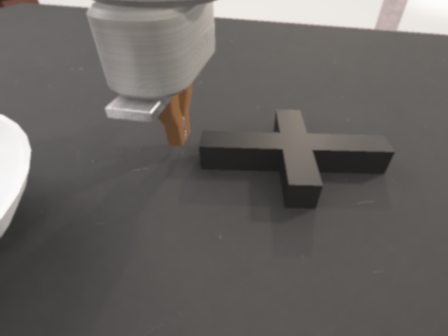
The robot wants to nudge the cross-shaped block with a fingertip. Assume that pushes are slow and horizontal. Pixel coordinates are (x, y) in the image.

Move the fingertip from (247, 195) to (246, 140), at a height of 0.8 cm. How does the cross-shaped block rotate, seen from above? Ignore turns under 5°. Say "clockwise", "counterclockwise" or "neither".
clockwise
